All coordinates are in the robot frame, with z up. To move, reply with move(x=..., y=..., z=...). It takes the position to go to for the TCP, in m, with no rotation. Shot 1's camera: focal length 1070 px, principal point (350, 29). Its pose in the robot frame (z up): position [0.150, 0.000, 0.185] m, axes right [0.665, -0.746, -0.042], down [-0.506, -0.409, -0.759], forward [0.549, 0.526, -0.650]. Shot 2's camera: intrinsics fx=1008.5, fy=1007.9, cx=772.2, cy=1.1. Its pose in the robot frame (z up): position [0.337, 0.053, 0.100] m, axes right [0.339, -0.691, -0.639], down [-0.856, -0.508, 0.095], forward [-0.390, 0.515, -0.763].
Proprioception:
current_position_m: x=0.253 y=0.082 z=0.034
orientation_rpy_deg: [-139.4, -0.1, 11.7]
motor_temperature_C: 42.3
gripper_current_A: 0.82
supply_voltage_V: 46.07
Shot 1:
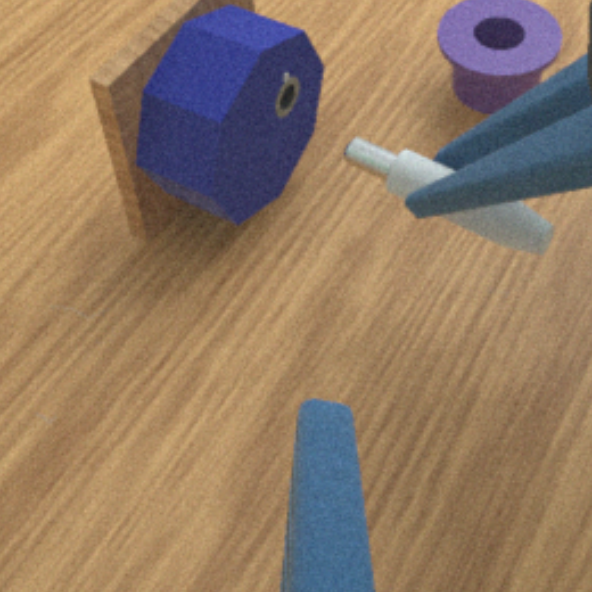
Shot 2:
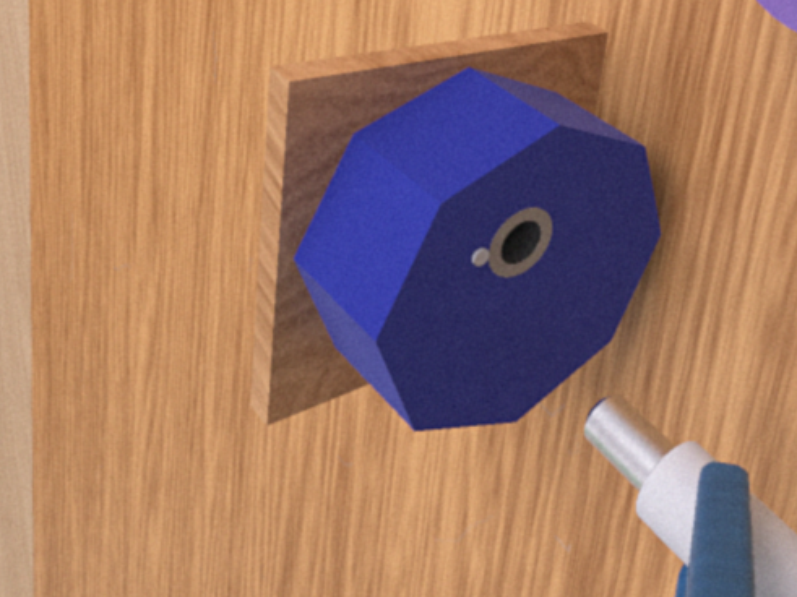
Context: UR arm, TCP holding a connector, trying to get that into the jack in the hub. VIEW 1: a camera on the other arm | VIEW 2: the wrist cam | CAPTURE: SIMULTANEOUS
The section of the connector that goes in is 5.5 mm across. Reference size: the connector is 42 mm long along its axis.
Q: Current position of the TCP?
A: x=0.253 y=0.082 z=0.034
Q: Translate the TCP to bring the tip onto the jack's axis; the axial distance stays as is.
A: move(x=0.262, y=0.084, z=0.031)
